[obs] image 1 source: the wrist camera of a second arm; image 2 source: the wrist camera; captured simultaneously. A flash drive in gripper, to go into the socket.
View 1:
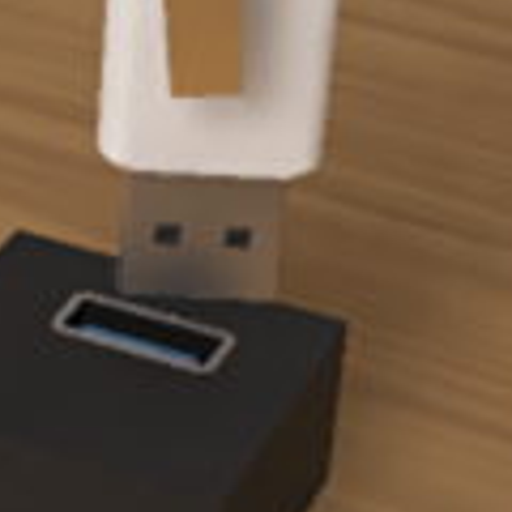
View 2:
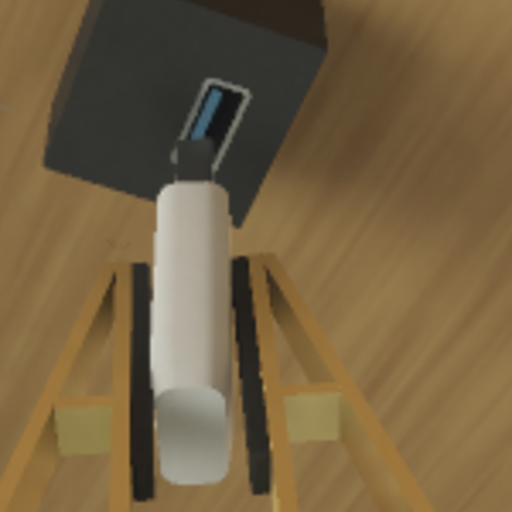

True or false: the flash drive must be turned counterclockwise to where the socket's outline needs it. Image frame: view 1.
False
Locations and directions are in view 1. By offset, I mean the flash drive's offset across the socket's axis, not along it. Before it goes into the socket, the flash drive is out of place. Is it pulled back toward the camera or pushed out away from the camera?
Pulled back
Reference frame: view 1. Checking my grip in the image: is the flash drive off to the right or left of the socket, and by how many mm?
Right, 4 mm
